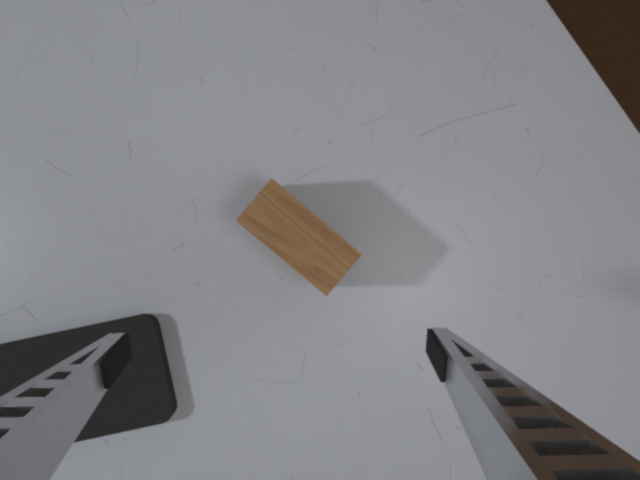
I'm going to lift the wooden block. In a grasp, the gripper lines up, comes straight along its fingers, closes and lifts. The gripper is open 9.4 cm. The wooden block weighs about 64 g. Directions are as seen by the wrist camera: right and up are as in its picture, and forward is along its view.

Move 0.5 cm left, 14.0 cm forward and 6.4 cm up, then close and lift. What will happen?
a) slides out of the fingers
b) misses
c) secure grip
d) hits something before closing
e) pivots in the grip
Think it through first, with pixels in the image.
Open fingertips: (219, 192) and (364, 191)
Their height above the table: 2.3 cm
Way in: clear.
The fingers overlap it by 2.5 cm from their tips.
They meet a corner or a slope.
That's too steep for friction to hold.
Answer: a

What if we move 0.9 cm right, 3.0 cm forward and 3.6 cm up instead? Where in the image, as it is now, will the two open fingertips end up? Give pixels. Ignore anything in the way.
(189, 233) and (430, 230)

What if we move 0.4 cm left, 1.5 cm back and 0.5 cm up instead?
(93, 340) and (426, 335)

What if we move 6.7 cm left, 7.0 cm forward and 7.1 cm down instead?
(55, 456) and (251, 452)

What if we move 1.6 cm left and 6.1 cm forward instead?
(154, 312) and (359, 309)

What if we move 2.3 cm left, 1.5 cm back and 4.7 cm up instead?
(28, 191) and (359, 188)

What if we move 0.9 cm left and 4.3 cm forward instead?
(154, 319) and (378, 316)
